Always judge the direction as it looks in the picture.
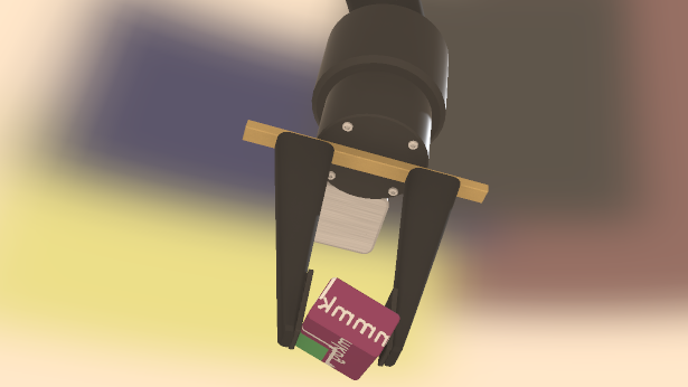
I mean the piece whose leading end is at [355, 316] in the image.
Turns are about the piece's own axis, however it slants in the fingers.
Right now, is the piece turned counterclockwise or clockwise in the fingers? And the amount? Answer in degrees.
20 degrees clockwise
